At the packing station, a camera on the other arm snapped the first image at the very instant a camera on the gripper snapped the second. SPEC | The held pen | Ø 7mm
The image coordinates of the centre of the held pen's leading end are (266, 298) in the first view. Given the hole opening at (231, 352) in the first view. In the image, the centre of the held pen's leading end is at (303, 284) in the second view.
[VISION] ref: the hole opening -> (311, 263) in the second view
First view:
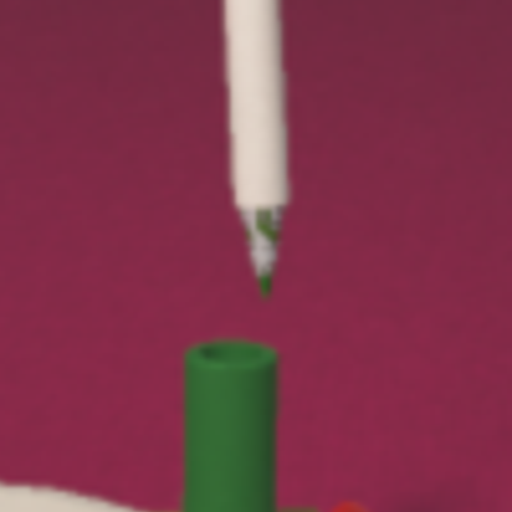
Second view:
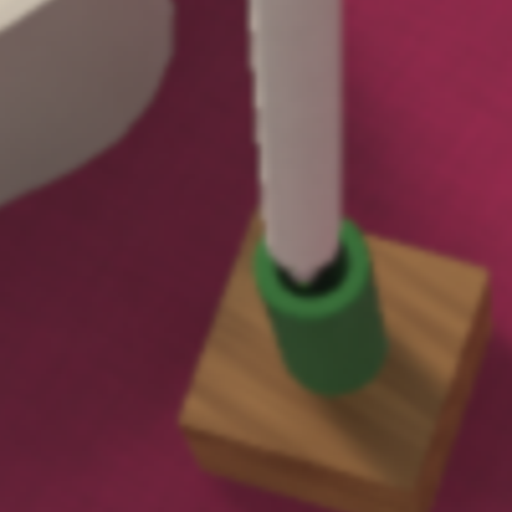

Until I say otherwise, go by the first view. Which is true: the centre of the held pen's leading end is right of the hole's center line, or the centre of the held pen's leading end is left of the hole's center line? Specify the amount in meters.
0.0045 m right
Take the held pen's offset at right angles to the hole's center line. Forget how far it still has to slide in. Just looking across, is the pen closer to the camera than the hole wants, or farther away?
farther away
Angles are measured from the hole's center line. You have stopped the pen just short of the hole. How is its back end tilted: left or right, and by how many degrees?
Left, 3°
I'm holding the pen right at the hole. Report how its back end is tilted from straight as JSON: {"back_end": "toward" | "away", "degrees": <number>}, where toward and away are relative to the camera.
{"back_end": "away", "degrees": 4}
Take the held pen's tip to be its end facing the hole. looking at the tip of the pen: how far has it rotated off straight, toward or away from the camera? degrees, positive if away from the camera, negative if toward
-4°
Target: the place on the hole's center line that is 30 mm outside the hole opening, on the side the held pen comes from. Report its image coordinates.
(233, 126)
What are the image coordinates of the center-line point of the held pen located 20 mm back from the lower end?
(259, 146)
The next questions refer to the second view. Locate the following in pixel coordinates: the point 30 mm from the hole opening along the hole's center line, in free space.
(281, 152)
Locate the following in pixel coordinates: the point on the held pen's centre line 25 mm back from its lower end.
(301, 186)
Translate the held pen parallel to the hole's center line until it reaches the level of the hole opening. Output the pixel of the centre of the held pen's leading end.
(310, 306)
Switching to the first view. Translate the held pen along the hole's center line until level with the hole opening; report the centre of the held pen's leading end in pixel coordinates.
(265, 349)
